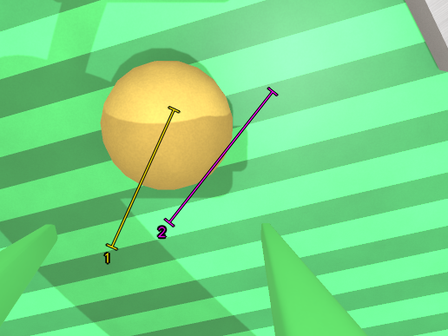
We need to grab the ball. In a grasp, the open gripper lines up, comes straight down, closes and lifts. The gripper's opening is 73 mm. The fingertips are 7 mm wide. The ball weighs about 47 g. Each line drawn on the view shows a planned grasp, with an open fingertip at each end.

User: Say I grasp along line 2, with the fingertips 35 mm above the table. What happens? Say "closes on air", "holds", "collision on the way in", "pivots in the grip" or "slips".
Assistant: slips
